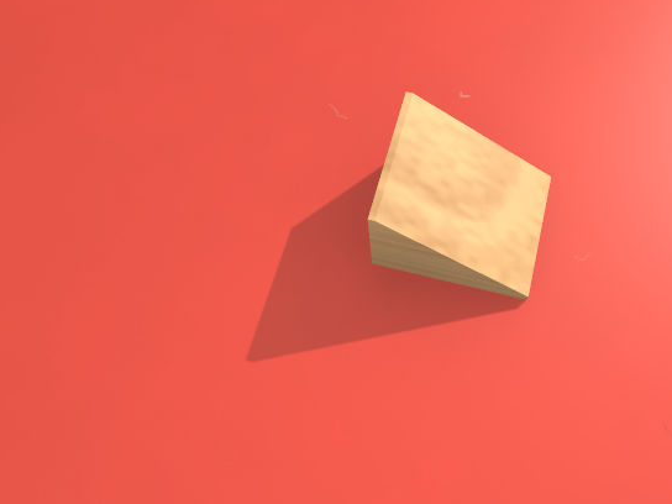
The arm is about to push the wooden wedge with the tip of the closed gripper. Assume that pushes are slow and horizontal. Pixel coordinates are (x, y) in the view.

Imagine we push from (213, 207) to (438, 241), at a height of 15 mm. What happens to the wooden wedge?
It slides, and turns counterclockwise by about 35° (seen from above).
